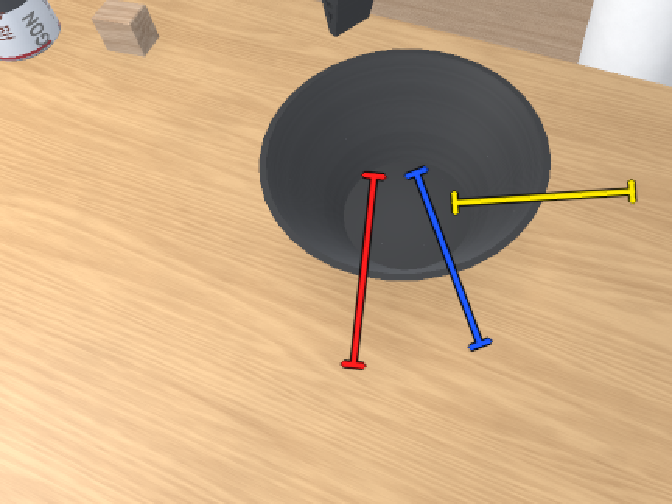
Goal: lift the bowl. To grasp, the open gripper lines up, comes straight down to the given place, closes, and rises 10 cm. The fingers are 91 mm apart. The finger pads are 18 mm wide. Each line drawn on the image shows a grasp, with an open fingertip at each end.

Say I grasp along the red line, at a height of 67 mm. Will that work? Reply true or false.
false
